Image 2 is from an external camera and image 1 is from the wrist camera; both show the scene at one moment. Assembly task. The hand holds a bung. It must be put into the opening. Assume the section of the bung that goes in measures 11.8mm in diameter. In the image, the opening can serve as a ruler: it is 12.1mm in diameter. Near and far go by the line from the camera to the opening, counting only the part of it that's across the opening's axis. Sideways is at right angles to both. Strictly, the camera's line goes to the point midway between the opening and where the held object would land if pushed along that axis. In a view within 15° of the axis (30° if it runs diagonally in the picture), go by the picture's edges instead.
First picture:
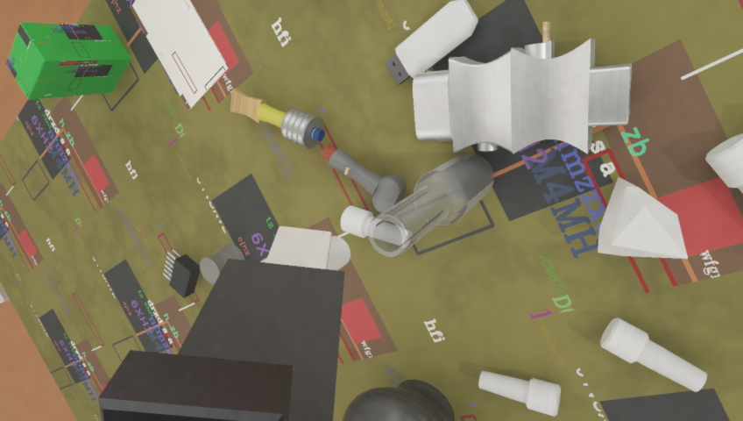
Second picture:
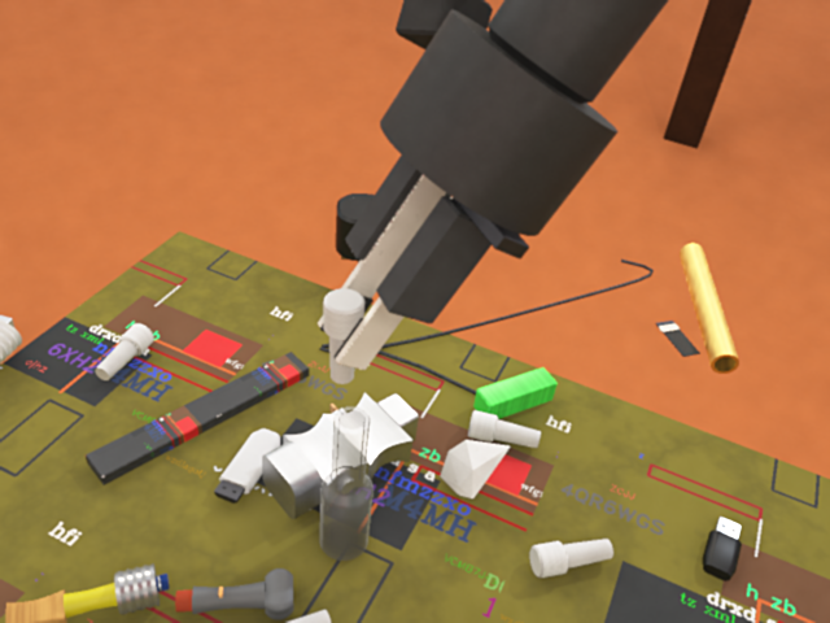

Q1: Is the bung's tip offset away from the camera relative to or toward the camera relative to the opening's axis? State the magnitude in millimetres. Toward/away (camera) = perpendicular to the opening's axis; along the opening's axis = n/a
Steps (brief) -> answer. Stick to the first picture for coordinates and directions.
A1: The first picture: leading end at [337, 250], opening at [387, 236]
The second picture: leading end at [342, 375], opening at [352, 419]
Let g be the gap along the axis, d the offset away from the first picture's camera, and s the offset downward in the first picture
s ≈ -5.6 mm
In the first picture it looks 15.7 mm out along the axis: 0.58 g + 0.82 d + 0.02 s = 15.7
In the second picture it looks 18.6 mm out along the axis: 0.67 g - 0.71 d - 0.21 s = 18.6
Solving: g = 26.5 mm, d = 0.5 mm
Answer: 0.5 mm away
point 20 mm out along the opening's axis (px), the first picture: [359, 257]
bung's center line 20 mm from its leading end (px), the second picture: [343, 341]
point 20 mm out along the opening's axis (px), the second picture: [354, 388]
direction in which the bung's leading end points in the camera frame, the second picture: [-0.08, 0.77, 0.63]
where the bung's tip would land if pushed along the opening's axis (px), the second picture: [340, 417]
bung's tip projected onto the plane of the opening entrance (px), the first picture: [377, 224]
